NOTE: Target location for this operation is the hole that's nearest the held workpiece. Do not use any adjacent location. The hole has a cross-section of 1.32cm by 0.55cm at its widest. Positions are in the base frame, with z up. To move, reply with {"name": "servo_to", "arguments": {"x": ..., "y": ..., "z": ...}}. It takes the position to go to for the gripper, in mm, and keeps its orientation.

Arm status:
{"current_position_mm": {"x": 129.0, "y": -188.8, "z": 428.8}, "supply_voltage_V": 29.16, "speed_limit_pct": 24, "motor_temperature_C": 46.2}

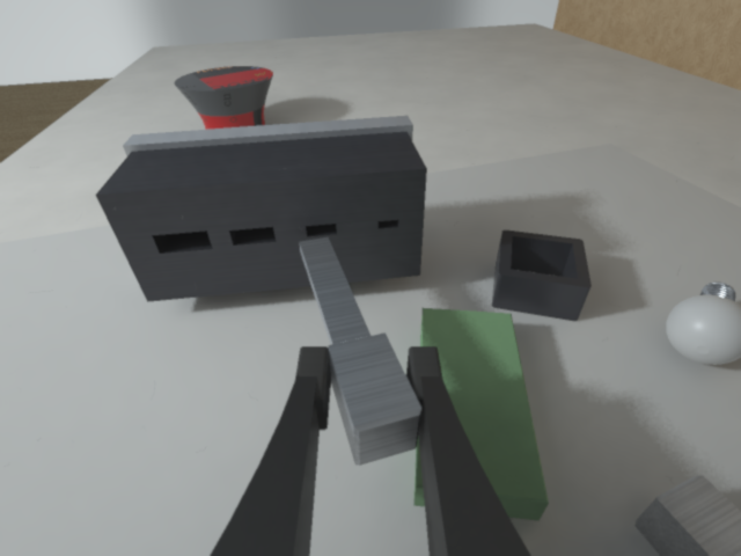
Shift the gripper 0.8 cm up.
{"name": "servo_to", "arguments": {"x": 129.0, "y": -188.8, "z": 436.8}}
